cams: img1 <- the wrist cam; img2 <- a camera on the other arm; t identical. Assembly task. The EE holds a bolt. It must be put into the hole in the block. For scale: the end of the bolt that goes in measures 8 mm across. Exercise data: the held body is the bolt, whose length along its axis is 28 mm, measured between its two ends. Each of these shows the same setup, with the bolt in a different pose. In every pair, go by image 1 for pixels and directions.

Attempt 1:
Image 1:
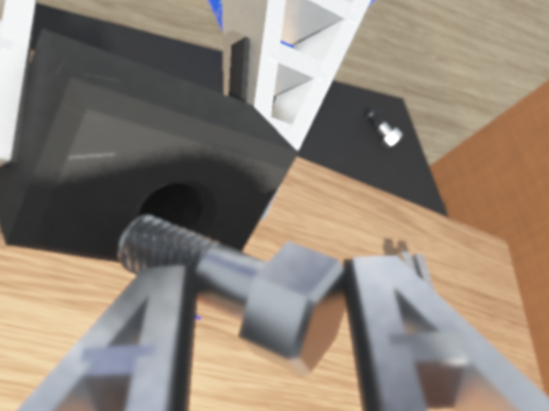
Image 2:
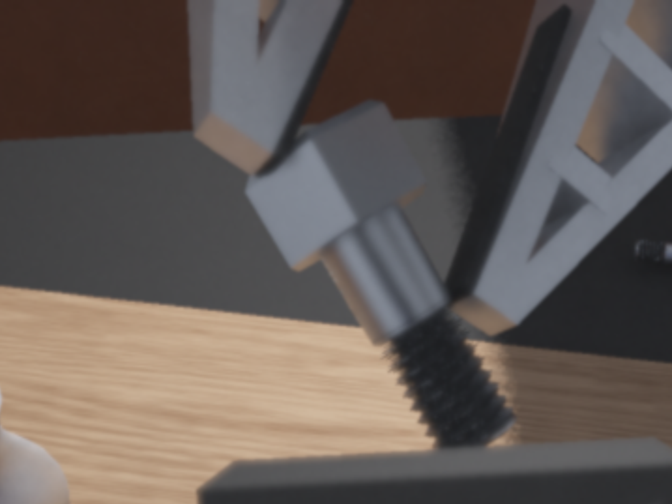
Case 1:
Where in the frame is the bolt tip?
(137, 242)

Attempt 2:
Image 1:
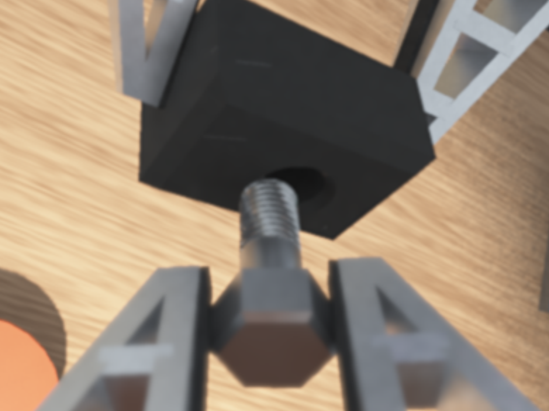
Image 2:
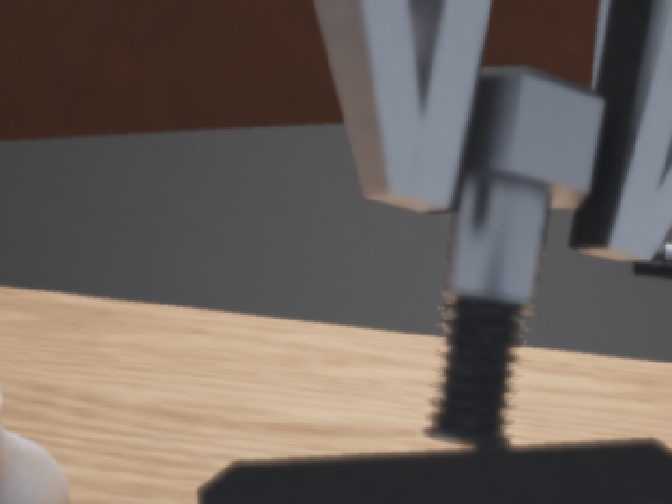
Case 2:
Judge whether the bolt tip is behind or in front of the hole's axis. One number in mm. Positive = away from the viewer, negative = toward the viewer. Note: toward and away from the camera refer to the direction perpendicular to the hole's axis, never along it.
-2
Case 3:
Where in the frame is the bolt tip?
(268, 201)

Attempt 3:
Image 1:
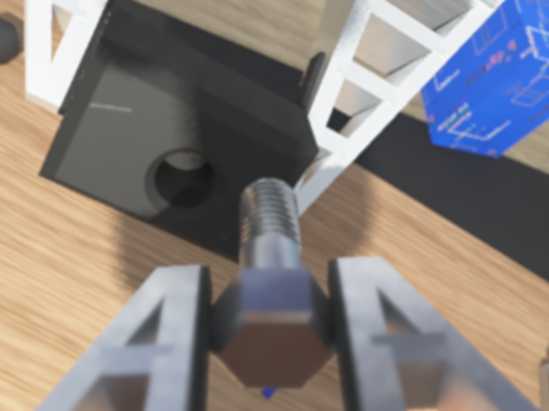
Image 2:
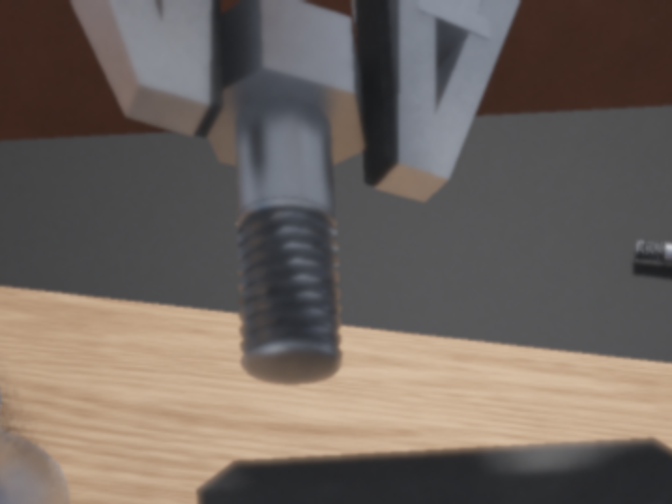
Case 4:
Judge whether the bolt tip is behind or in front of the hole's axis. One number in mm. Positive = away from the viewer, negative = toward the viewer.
-1
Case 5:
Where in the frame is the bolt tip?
(268, 201)

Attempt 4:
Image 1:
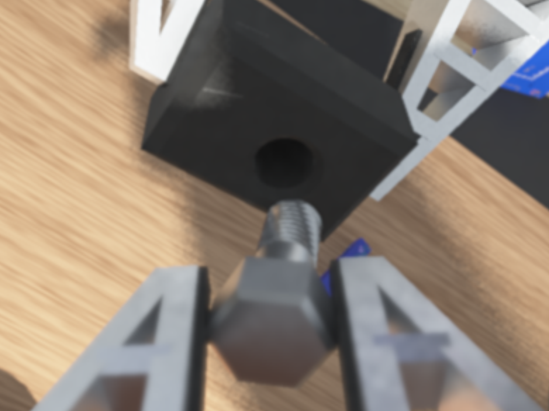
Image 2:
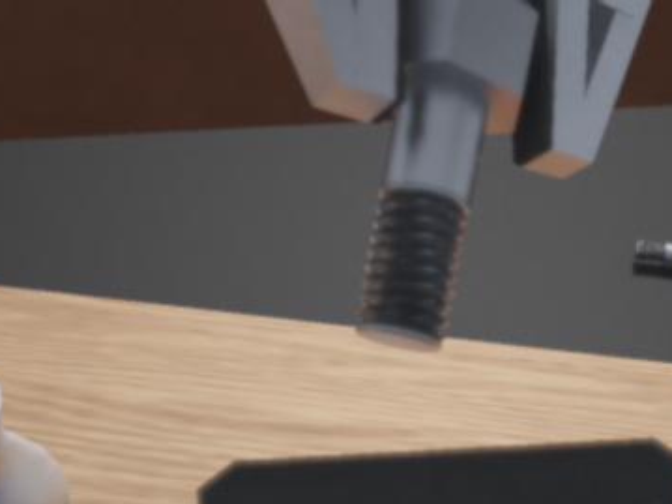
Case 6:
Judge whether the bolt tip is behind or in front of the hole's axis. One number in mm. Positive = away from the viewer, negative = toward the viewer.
1
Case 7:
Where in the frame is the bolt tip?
(293, 223)
